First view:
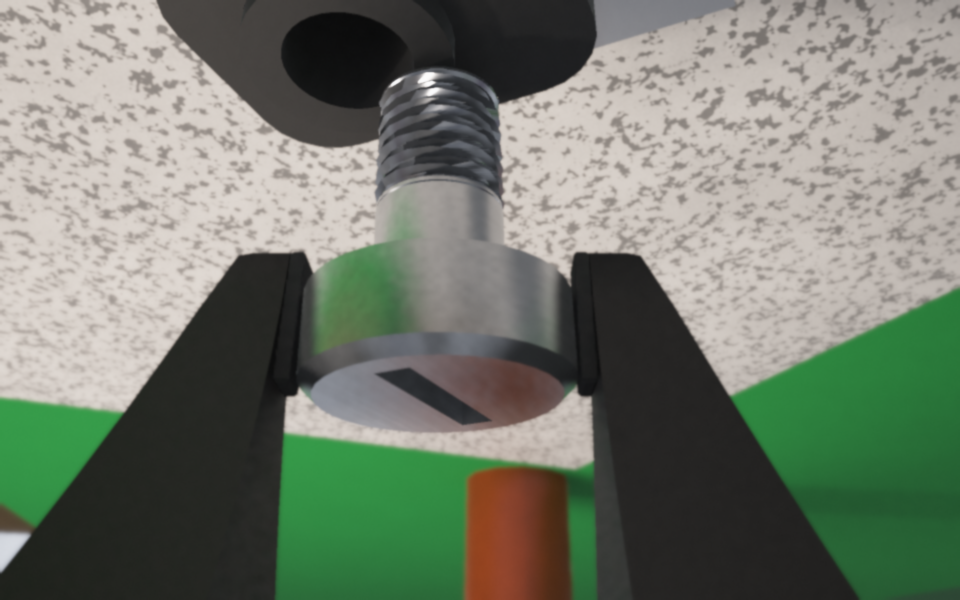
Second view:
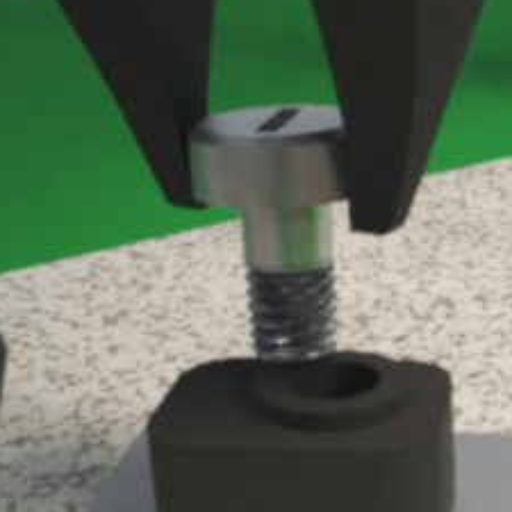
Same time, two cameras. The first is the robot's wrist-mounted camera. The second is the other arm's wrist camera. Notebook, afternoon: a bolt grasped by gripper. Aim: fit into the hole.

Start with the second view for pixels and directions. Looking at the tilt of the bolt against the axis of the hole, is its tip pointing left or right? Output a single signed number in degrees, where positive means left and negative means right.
0.2
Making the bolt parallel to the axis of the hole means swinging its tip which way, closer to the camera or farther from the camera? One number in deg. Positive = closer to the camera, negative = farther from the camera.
-2.7
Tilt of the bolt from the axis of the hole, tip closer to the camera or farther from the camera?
closer
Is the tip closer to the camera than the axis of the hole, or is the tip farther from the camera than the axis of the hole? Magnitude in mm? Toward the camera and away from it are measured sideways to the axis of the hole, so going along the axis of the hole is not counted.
14 mm farther
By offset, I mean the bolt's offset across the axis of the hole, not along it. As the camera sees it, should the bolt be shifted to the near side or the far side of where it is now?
the near side
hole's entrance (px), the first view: x=348, y=64
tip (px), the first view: x=440, y=104
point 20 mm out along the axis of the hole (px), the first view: x=336, y=166
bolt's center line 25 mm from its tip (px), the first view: x=439, y=237
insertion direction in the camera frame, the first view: [0.00, -0.88, 0.47]
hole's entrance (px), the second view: x=332, y=380
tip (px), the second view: x=295, y=348
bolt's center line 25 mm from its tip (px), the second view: x=287, y=237
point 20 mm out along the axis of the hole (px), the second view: x=326, y=290
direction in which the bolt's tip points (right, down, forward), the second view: [0.05, 0.93, 0.36]
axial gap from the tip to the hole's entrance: 2 mm
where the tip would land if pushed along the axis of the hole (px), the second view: x=296, y=357
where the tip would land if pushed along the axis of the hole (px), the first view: x=440, y=94
